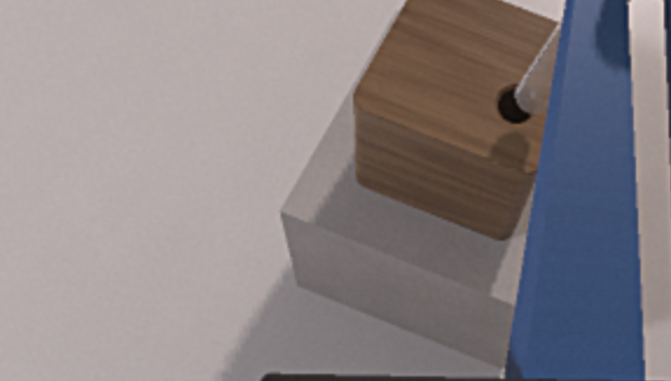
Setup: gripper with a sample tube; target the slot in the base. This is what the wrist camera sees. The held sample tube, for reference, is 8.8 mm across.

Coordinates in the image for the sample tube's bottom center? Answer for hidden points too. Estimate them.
(531, 97)

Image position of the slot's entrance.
(516, 104)

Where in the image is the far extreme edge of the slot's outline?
(521, 88)

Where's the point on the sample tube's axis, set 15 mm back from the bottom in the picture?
(547, 74)

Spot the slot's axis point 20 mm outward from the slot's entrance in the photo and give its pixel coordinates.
(528, 67)

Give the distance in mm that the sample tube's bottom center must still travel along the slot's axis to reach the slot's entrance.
8 mm

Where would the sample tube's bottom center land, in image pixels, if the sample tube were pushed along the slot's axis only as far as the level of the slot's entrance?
(527, 110)

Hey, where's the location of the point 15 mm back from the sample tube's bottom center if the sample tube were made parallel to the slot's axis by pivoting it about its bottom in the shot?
(541, 68)

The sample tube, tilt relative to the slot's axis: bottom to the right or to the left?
Left

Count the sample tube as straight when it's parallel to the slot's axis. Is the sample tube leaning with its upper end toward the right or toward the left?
Its upper end is leaning toward the right.

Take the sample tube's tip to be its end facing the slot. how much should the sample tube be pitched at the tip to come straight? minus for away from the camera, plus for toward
+4.1°

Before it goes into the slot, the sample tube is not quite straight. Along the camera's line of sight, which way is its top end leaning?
Toward the camera

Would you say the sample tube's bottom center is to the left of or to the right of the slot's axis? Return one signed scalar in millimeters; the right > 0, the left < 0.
3

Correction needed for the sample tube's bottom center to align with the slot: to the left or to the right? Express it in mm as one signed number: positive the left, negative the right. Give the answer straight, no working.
3

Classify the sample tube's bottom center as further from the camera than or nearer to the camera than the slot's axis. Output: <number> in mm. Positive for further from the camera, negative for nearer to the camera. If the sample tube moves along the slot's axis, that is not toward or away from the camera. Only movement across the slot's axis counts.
-1
